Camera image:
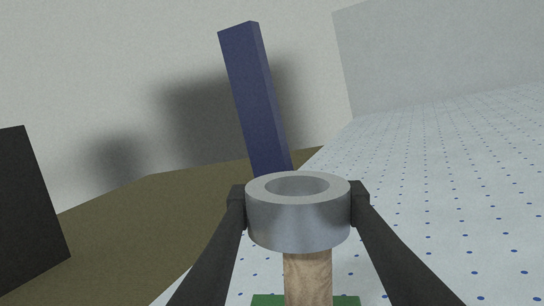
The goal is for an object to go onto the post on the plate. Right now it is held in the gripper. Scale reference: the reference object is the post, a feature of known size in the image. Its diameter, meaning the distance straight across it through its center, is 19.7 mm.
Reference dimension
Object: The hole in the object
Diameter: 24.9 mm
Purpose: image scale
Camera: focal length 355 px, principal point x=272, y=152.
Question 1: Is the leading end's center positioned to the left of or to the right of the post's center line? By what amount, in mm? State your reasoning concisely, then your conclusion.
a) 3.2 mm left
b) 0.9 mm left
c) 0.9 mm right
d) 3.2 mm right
Leading end at x=298, y=228, post at x=306, y=247
Gap along the axis ≈ 8.2 mm
Pushed straight on, it lands at x=298, y=247
Its miss has a component of 8.0 px to the left
Scale that way ≈ 2.52 px/mm
Offset = 8.0 / 2.52 = 3.2 mm
Answer: a

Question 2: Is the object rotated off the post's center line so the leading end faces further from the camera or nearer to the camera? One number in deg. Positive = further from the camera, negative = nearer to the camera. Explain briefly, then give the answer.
If it were straight, the object would be seen about 67° from end-on
It's seen about 65° from end-on
Its rear end leans 67 - 65 = 2° nearer to the camera, so its leading end points further from the camera
Answer: 2
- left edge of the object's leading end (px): x=248, y=229
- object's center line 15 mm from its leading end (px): x=297, y=192
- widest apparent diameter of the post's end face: 49 px
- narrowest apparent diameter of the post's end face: 22 px
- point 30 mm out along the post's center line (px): x=304, y=174
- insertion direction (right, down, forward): [0.04, 0.98, 0.18]
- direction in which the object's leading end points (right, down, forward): [0.05, 0.97, 0.23]
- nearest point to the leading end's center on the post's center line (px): x=306, y=228
